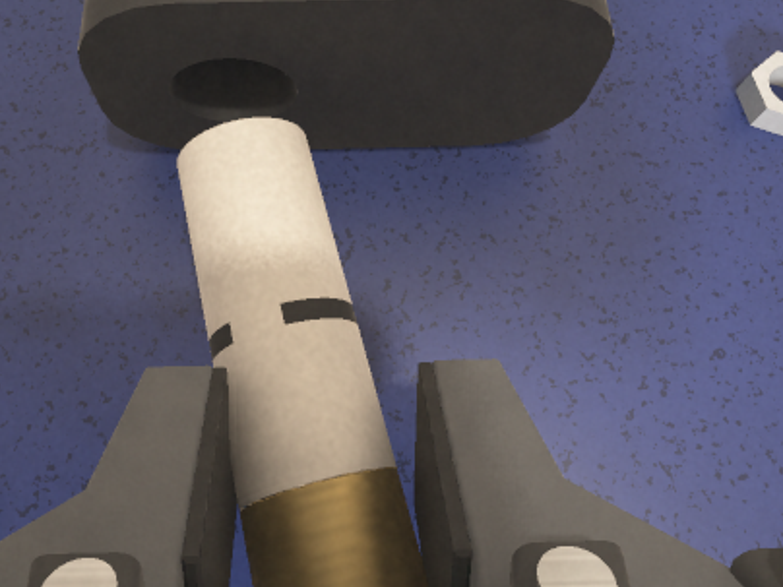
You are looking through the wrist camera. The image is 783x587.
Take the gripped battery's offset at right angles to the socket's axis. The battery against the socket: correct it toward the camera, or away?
away

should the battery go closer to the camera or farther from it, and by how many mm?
farther from the camera, 2.4 mm

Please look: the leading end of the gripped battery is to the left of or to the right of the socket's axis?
right

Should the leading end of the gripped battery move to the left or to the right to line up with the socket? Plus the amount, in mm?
1.2 mm left

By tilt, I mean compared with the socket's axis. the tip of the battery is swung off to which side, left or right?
left

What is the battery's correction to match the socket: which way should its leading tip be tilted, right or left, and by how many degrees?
Right, 12 degrees

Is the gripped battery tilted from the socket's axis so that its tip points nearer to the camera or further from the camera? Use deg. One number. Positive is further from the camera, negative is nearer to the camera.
4

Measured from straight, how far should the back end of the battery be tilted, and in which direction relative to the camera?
4°, away from the camera

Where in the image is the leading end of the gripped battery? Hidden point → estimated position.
(242, 150)

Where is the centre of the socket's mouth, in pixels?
(233, 92)

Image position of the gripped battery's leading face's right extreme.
(305, 140)

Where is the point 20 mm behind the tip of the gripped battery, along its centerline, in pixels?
(281, 326)

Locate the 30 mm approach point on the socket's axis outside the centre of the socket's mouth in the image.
(225, 353)

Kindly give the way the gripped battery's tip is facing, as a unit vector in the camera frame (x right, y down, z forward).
[-0.24, -0.84, 0.49]

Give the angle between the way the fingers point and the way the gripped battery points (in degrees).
39

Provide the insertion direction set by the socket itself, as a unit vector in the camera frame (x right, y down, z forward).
[-0.02, -0.88, 0.47]

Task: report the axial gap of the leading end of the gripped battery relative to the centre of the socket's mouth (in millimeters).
8.7

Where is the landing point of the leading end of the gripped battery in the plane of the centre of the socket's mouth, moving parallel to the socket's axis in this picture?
(243, 82)

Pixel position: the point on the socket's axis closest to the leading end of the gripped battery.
(231, 160)
